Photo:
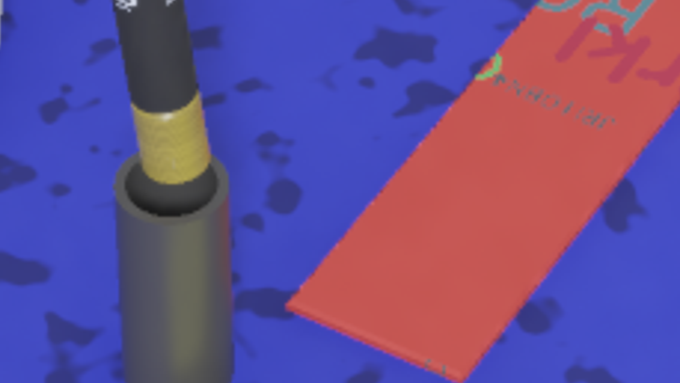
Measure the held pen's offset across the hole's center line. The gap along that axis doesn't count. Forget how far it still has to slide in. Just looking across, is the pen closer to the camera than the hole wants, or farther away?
farther away
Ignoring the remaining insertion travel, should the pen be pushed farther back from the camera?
No.
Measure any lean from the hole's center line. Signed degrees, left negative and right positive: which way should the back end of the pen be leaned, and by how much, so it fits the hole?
+6°
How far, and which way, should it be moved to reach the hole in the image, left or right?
1 mm left
